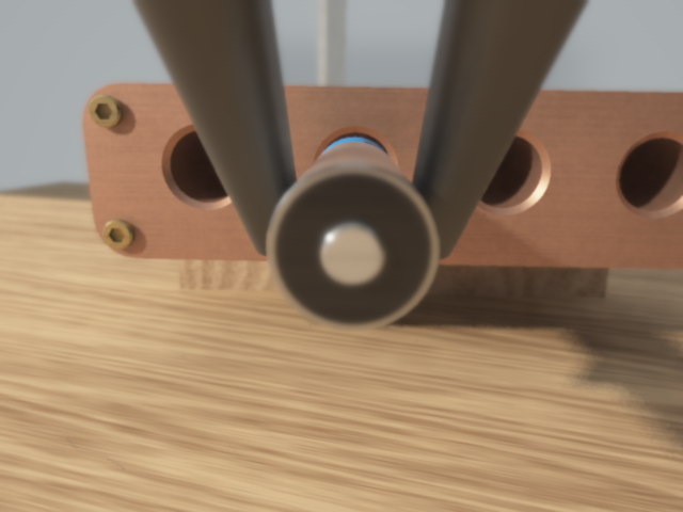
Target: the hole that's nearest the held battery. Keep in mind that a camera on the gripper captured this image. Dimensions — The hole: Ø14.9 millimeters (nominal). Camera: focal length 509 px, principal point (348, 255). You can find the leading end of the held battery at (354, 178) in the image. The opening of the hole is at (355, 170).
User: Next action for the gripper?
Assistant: It's lined up and straight, so push it straight in.
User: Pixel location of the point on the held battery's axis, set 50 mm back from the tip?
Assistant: (352, 252)
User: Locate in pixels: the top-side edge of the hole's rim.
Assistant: (355, 132)
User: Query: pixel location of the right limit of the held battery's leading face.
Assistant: (394, 178)
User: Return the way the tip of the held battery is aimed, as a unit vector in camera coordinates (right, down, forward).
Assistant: [0.01, -0.27, 0.96]
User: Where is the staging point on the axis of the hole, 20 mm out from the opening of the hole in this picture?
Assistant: (355, 182)
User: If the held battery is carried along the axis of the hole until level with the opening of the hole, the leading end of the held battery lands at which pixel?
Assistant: (354, 170)
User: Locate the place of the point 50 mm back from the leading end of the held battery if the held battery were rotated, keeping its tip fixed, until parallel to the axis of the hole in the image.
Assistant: (352, 250)
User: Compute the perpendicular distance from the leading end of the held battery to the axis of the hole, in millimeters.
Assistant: 0 mm
